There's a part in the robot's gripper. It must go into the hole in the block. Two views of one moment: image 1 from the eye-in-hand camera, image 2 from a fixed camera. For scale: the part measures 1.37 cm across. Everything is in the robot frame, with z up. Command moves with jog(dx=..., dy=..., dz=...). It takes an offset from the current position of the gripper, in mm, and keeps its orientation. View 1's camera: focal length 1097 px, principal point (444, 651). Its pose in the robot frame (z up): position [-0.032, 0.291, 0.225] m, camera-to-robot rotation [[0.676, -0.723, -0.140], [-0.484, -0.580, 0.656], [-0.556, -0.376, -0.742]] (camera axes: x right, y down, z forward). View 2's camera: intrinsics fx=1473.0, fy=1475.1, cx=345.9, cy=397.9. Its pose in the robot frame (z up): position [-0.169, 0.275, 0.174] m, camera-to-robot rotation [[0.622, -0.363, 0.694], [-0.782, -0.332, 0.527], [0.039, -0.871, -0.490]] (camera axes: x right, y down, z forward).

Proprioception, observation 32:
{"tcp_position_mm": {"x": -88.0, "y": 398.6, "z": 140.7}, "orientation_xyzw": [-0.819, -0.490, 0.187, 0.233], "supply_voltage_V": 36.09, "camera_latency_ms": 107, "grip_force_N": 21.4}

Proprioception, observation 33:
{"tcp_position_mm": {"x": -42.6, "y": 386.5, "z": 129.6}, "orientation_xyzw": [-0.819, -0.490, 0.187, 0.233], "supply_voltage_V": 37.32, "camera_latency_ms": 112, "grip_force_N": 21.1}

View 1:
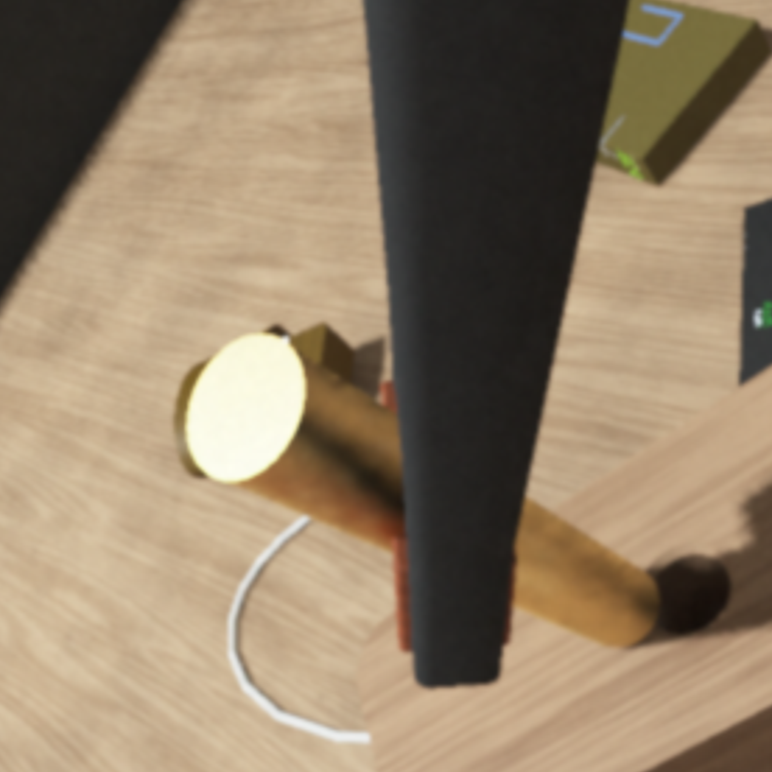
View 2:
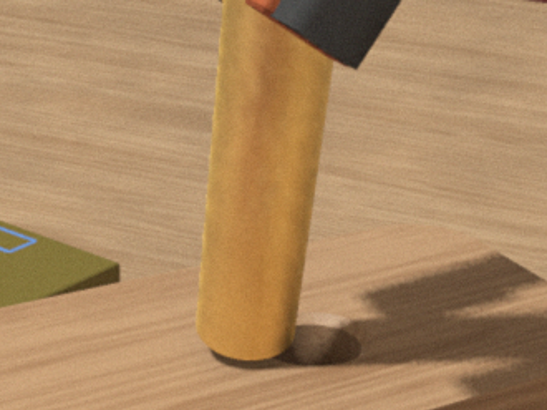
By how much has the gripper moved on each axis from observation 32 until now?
{"x": 45.4, "y": -12.1, "z": -11.1}
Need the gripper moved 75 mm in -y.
jog(dx=0.0, dy=-75.0, dz=0.0)
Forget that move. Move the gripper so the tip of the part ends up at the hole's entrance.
jog(dx=8.9, dy=-4.8, dz=-3.3)
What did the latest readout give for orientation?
[-0.819, -0.490, 0.187, 0.233]
